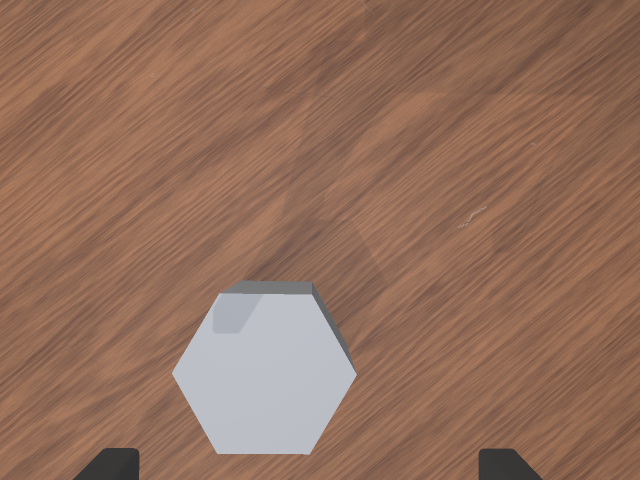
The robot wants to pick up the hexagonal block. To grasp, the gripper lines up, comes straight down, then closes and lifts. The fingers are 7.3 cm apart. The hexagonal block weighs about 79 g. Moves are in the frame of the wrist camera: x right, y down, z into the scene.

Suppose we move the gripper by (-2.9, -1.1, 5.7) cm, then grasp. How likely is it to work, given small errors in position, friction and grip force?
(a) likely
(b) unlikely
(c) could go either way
b

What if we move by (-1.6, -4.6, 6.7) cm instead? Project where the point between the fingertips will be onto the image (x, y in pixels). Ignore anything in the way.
(269, 248)

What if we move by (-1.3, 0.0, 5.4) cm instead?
(275, 384)

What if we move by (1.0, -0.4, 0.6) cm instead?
(353, 433)

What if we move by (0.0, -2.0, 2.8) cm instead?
(312, 344)
